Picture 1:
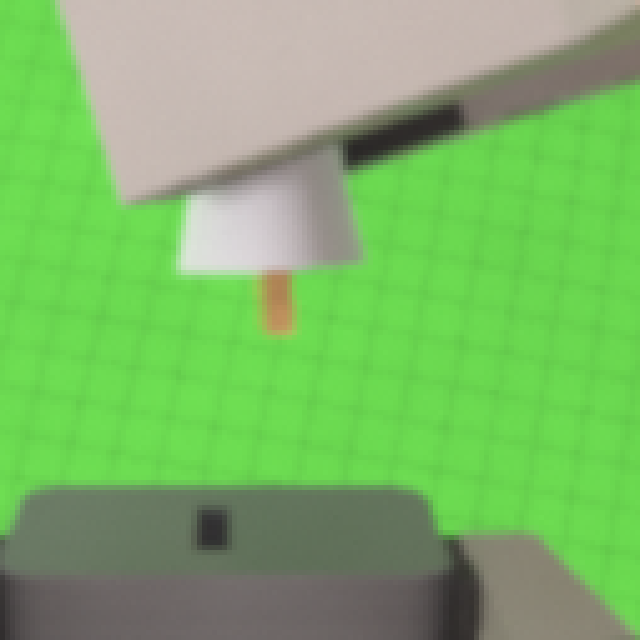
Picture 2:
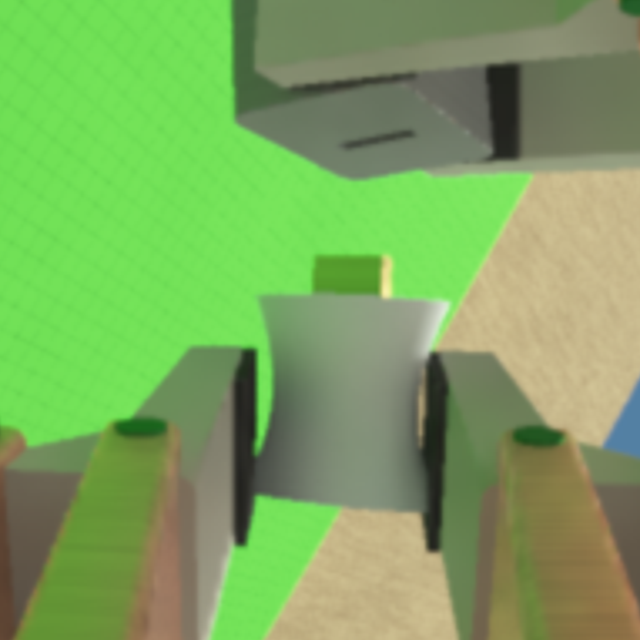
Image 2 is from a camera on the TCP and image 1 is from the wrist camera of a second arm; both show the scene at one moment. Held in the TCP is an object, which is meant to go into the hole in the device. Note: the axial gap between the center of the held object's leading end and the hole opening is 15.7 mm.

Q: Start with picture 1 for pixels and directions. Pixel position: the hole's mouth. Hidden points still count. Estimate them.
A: (212, 527)
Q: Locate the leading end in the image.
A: (275, 331)
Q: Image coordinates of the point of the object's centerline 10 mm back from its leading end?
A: (268, 205)
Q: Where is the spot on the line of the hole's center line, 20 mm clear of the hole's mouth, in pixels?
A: (211, 283)
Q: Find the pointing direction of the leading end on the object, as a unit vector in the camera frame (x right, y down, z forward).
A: [0.06, 0.98, 0.19]
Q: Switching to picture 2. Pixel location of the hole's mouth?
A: (376, 139)
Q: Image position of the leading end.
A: (352, 255)
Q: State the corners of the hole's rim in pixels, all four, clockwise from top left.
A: (335, 144), (409, 129), (418, 135), (344, 149)
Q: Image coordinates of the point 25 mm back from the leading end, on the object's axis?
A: (339, 463)
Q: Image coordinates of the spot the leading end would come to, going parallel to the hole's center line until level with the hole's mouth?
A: (345, 132)
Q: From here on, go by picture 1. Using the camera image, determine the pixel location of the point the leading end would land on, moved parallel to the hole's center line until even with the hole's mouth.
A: (274, 520)
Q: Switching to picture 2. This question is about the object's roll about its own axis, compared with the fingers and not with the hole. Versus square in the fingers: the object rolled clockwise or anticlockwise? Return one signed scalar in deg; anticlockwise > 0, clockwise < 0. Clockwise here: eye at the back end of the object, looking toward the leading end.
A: 30
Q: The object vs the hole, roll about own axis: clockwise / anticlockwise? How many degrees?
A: Anticlockwise, 4°
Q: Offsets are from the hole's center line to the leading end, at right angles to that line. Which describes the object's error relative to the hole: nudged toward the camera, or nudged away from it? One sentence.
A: It's nudged toward the camera.
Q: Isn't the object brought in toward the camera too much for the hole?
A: Yes
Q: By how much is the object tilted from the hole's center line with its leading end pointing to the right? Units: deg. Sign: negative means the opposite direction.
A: 7
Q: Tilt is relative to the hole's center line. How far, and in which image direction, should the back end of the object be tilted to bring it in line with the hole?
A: 7° to the right
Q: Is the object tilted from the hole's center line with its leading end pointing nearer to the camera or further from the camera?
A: Nearer
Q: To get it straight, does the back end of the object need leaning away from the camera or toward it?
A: Toward the camera
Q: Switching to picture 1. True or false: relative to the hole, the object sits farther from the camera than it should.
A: True
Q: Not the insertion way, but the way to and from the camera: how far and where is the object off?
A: 2.0 mm too far from the camera
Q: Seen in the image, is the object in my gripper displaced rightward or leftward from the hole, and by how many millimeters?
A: Rightward, 5.0 mm
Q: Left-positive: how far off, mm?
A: -5.0 mm
